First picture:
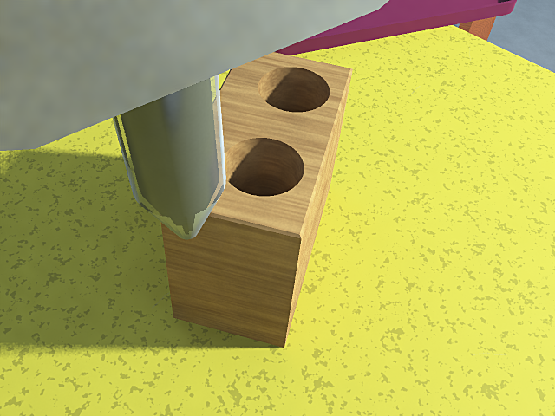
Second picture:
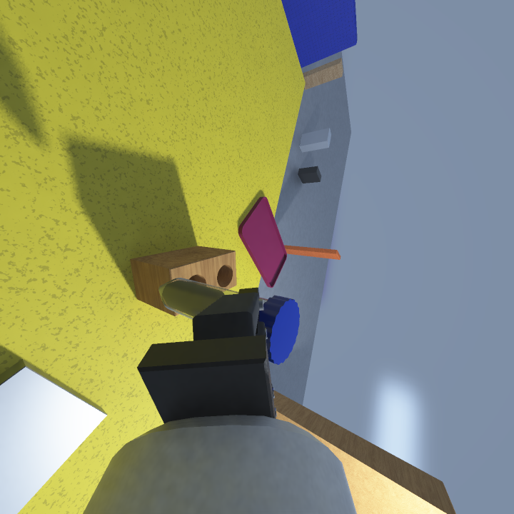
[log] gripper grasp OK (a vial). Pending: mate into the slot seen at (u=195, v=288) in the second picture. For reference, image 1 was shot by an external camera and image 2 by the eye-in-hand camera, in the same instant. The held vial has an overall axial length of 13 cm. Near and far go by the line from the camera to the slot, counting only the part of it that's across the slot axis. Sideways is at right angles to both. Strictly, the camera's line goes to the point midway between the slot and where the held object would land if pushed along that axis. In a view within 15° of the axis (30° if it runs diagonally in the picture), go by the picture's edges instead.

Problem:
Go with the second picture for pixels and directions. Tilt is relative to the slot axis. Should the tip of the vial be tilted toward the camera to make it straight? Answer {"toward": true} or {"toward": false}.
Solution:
{"toward": true}
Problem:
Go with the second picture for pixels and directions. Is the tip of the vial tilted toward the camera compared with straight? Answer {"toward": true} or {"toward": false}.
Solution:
{"toward": false}
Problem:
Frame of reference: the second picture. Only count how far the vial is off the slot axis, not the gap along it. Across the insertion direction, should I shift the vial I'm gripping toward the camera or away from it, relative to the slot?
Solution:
I should shift it away from the camera.
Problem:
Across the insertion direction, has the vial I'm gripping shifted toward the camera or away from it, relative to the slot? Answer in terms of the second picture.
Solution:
It has shifted toward the camera.
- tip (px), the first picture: (187, 230)
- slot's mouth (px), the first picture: (263, 165)
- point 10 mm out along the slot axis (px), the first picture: (264, 146)
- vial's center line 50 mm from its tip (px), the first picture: (168, 118)
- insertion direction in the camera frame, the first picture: [-0.07, 0.65, 0.75]
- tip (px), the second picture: (162, 288)
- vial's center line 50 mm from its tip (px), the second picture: (195, 299)
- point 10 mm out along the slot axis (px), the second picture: (201, 289)
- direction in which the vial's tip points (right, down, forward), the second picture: [-0.81, -0.08, 0.58]
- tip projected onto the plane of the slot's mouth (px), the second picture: (159, 287)
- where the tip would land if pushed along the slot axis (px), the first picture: (188, 237)
